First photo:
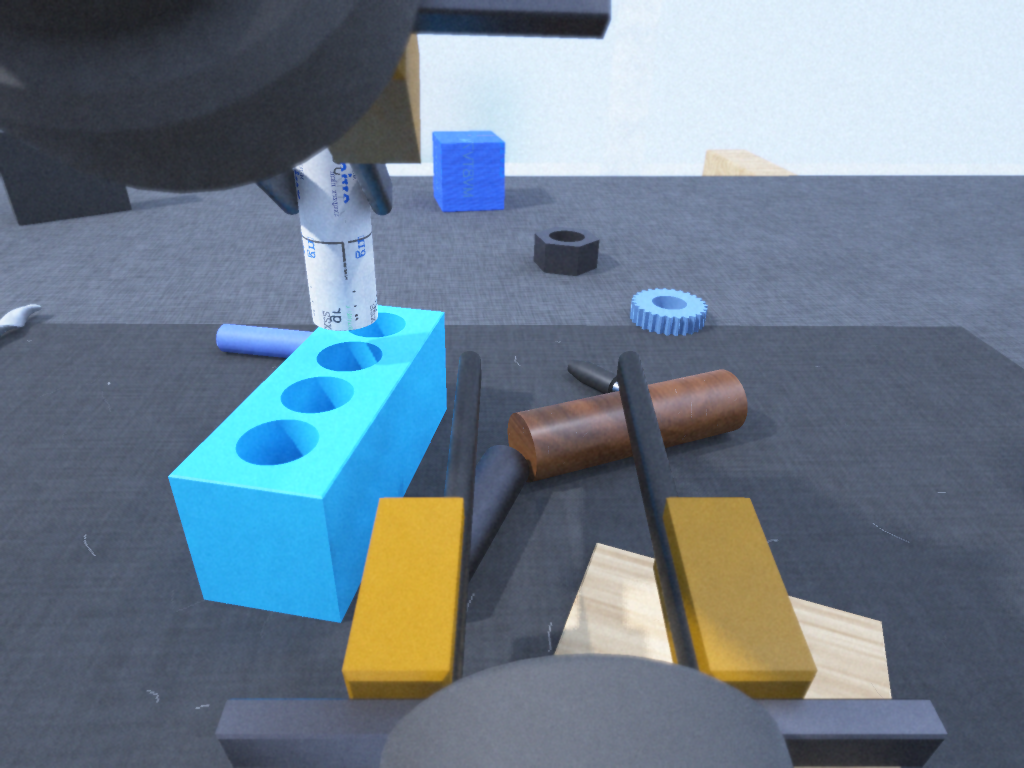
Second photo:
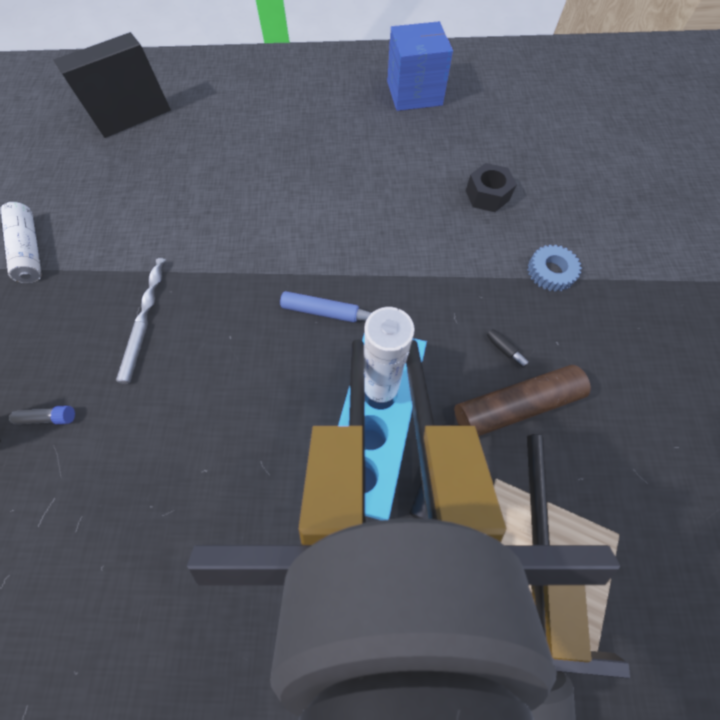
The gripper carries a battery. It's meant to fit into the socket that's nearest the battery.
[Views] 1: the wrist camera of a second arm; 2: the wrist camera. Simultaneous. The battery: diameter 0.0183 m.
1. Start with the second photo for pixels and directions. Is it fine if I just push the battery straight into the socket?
Yes. It's lined up and straight, so guide it straight in.
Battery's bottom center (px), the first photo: [345, 318]
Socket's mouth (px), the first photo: [349, 355]
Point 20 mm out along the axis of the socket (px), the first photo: [343, 293]
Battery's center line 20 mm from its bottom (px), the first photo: [339, 251]
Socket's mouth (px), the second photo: [380, 393]
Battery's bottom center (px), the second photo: [381, 385]
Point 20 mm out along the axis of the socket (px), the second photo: [381, 380]
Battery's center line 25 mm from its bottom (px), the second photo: [383, 367]
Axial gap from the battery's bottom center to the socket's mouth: 12.2 mm
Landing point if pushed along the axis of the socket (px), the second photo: [380, 392]
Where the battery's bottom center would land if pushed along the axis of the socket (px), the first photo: [349, 355]
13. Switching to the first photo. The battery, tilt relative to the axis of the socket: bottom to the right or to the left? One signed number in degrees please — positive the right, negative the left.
-0.2
